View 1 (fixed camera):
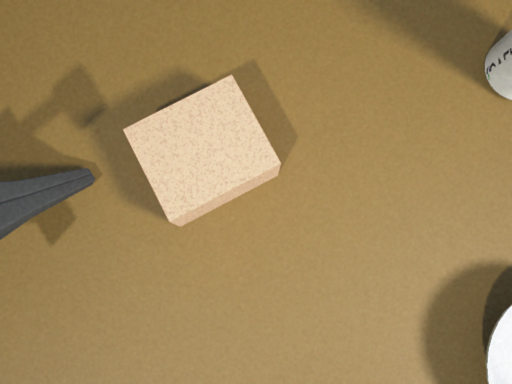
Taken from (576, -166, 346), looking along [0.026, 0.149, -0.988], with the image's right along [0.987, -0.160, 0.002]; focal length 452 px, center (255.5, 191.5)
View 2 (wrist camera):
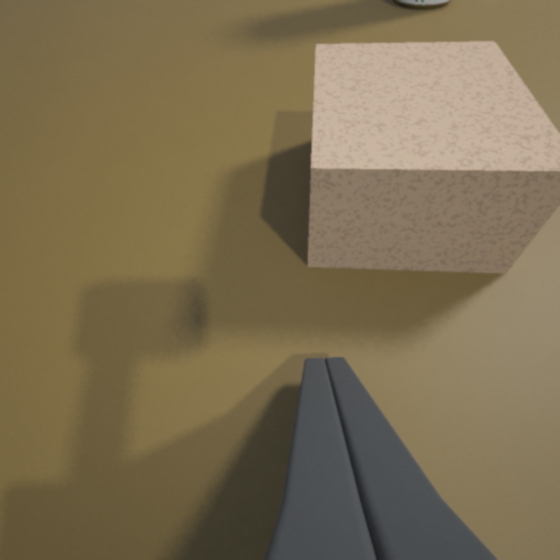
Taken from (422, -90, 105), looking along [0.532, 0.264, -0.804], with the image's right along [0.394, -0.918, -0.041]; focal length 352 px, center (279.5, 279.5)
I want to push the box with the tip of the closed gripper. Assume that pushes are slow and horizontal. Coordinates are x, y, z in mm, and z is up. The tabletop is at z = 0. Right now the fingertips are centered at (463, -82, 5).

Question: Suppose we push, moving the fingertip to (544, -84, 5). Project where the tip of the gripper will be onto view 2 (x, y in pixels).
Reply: (391, 197)

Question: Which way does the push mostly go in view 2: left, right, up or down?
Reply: up

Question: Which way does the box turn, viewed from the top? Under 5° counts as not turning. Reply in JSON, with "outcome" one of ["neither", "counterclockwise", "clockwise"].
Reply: {"outcome": "neither"}

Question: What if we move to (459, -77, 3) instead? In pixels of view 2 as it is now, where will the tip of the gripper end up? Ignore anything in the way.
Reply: (302, 376)

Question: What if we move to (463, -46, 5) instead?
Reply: (217, 326)
